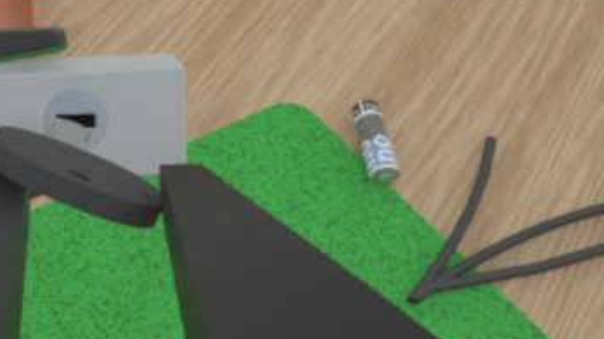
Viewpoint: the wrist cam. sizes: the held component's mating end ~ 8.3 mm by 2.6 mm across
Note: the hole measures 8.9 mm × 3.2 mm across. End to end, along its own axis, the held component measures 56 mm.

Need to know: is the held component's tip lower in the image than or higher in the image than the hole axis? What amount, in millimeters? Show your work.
Tip at [72, 129], hole at [75, 121]
Gap along the axis ≈ 27.3 mm
Pushed straight in, it lands at [71, 107]
Its miss has a component of 13.2 px up in the image
Scale that way ≈ 4.53 px/mm
Offset = 13.2 / 4.53 = 2.9 mm
=> 2.9 mm higher

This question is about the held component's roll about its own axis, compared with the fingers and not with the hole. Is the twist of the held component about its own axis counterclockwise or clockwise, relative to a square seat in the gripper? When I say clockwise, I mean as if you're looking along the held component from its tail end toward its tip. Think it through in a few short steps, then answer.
Across its tip, its midline runs from [66, 126] to [78, 131]
Square in the fingers, that would run from [66, 129] to [79, 129]
So it's rolled about 24° clockwise
=> clockwise

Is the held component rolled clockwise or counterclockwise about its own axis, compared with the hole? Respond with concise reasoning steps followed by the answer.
Across its tip, its midline runs from [66, 126] to [78, 131]
Matched to the hole, that would run from [66, 129] to [79, 129]
So it's rolled about 24° clockwise
=> clockwise

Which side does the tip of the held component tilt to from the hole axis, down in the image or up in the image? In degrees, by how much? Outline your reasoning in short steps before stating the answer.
Tip at [72, 129]
50 mm back along its center line: [75, 185]
If it were straight, that would be at [74, 187]
The difference has a component of 1.4 px up in the image
At about 6.62 px/mm, that's 1.4 / 6.62 = 0.2 mm
Its tail end leans asin(0.2 / 50) = 0° that way
=> 0 deg
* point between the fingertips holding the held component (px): [94, 184]
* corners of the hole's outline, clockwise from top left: [54, 114], [95, 113], [96, 127], [55, 129]
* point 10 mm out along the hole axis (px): [75, 128]
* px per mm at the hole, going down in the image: 4.5
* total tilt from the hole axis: 0 deg
